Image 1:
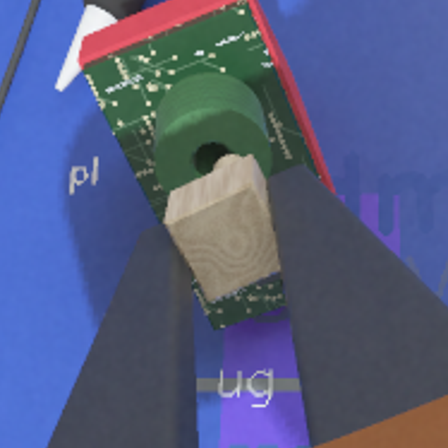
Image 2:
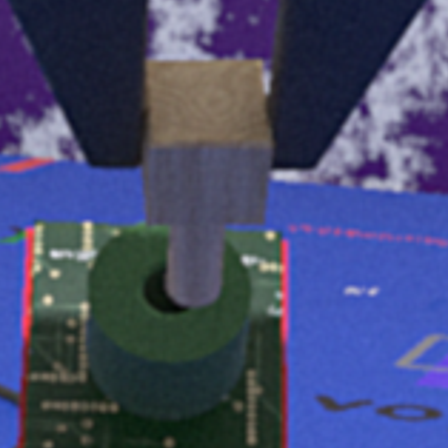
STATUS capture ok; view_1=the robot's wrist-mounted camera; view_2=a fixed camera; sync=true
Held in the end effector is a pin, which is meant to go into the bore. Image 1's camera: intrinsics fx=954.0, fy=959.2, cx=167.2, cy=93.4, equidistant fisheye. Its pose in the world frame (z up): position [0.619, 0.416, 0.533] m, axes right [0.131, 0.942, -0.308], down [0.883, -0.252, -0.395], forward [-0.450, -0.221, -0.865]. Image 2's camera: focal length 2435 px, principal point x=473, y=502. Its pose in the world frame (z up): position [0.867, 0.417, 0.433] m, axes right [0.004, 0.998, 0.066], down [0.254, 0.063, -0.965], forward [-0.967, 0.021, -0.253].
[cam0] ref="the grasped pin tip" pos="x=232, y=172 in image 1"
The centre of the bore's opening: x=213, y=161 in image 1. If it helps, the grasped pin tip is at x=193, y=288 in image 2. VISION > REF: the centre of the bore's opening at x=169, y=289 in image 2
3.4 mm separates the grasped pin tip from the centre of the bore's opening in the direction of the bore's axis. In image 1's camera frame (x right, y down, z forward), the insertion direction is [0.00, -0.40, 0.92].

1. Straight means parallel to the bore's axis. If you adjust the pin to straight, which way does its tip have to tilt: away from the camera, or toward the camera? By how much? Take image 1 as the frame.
Toward the camera, 10 degrees
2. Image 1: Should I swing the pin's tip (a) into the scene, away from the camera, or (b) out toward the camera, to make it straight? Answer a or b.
b
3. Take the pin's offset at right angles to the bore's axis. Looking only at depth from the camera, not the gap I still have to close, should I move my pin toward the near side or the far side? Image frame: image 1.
Toward the near side.
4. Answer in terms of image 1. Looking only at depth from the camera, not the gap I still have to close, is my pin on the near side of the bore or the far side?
It's on the far side.
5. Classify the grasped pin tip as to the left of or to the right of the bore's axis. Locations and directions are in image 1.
Right
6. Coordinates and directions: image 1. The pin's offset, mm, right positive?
3.3 mm
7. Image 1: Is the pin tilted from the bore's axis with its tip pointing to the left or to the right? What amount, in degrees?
3° right
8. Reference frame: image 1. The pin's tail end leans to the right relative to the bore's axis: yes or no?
No
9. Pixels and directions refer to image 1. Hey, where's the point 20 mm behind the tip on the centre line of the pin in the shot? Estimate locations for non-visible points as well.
x=231, y=211
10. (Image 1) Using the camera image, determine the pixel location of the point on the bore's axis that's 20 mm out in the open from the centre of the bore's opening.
x=217, y=218
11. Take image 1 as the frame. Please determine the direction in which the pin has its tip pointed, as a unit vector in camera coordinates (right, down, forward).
[0.07, -0.23, 0.97]
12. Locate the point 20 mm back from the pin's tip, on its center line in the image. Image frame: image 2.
x=201, y=181
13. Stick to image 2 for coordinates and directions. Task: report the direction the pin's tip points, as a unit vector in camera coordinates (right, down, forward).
[-0.14, 0.58, 0.80]
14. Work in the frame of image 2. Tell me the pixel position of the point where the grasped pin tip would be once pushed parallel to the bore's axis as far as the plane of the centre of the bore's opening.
x=192, y=301
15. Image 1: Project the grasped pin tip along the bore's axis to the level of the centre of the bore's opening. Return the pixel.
x=231, y=163
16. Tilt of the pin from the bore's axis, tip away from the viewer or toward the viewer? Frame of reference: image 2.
Toward
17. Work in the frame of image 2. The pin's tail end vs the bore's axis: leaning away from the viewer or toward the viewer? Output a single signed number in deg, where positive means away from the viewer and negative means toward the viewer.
11
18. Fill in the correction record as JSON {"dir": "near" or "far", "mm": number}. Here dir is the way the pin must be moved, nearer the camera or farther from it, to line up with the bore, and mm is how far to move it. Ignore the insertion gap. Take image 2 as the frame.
{"dir": "far", "mm": 1.5}
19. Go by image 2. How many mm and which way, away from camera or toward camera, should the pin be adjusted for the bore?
1.5 mm away from the camera.
